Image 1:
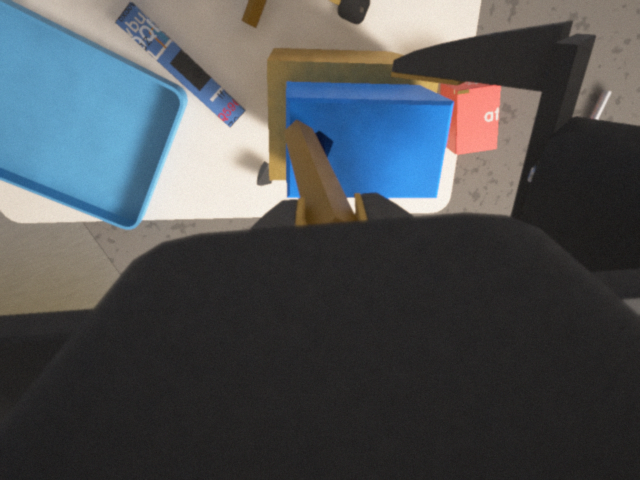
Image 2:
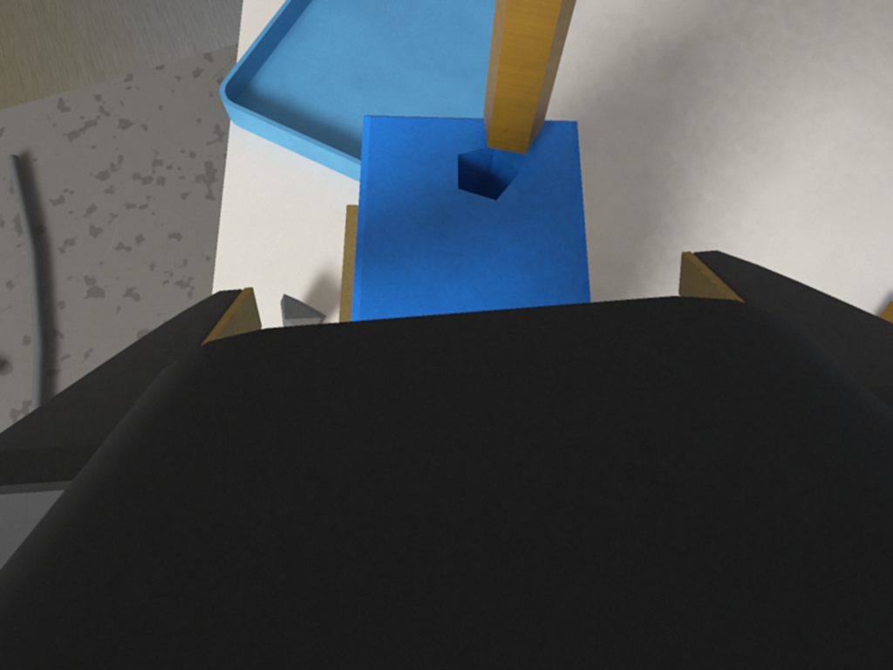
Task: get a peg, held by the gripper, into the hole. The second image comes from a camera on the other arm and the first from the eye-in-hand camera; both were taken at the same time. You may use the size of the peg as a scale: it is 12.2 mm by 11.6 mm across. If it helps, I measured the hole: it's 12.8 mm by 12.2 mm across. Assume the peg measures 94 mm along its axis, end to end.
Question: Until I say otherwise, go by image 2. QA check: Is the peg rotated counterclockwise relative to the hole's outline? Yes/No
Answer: Yes

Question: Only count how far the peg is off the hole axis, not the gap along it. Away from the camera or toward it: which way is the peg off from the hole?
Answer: away

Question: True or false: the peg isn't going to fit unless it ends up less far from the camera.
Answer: True

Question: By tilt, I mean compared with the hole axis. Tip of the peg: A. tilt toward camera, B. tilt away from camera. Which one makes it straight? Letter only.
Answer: A

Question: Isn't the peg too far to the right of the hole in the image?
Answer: Yes

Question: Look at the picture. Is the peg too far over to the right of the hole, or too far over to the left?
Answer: right

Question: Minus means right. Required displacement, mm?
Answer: 3.6 mm
